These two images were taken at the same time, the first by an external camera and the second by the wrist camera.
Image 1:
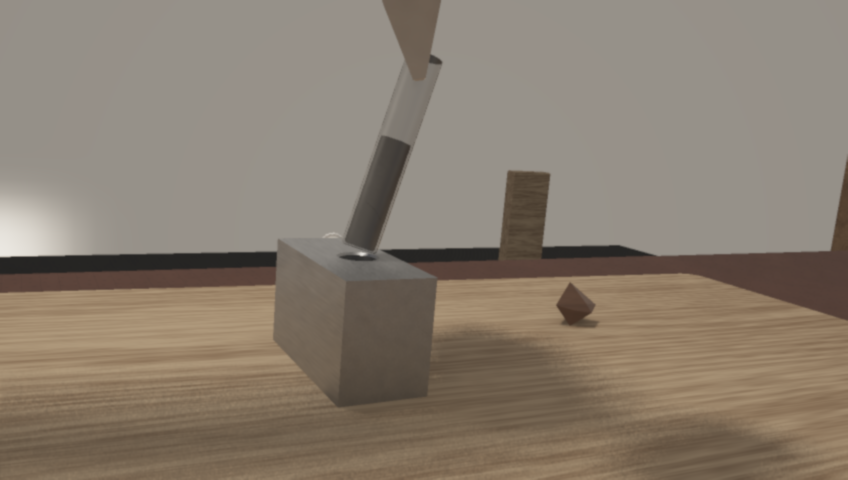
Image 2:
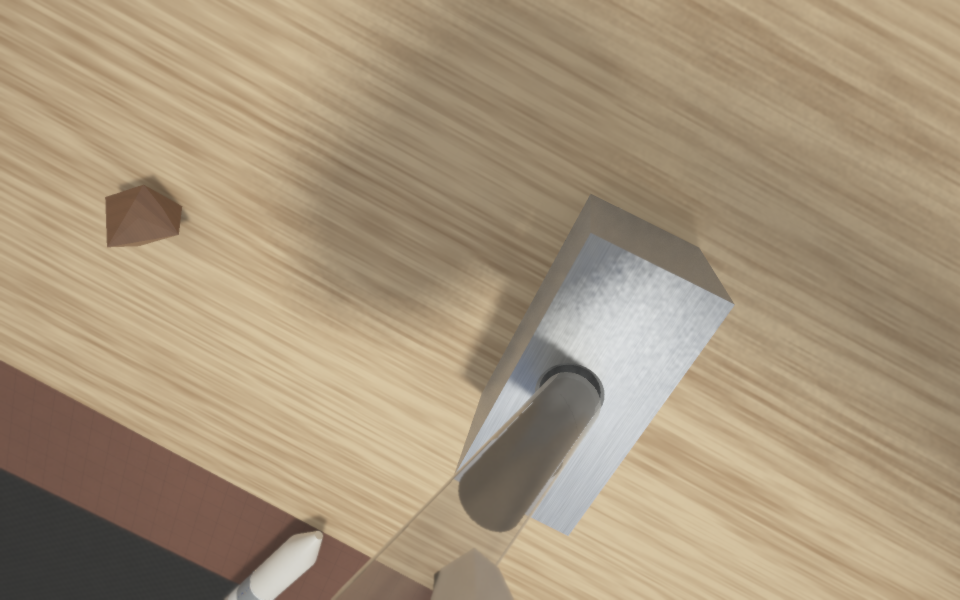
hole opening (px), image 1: (358, 256)
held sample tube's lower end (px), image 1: (358, 248)
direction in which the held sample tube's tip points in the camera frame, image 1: [-0.33, 0.94, -0.02]
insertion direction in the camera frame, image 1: [-0.08, 0.98, 0.17]
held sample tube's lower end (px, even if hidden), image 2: (571, 399)
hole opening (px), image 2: (569, 394)
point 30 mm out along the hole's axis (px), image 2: (564, 462)
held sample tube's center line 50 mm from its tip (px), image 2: (487, 501)
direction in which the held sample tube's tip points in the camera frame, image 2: [0.46, -0.24, 0.86]
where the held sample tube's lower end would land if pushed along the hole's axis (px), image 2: (572, 392)
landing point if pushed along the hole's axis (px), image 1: (357, 257)

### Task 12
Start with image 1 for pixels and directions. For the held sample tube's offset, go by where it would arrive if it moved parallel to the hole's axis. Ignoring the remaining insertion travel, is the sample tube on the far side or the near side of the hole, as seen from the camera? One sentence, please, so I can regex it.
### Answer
It is on the near side.

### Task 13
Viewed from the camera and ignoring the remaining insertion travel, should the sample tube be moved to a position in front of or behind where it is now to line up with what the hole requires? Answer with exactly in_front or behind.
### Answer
behind

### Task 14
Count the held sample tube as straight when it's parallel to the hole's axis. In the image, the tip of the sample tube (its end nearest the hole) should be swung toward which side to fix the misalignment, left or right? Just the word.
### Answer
right

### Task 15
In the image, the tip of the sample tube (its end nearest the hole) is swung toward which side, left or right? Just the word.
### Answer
left

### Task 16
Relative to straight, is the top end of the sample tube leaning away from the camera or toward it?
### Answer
It leans 9.4 degrees away from the camera.

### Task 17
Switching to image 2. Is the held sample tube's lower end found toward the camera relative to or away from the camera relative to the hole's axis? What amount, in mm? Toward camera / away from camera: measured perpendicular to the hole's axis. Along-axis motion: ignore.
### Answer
toward, 0.6 mm

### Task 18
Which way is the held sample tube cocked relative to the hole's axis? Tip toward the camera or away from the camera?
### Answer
away

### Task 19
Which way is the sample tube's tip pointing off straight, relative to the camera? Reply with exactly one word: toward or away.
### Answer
away
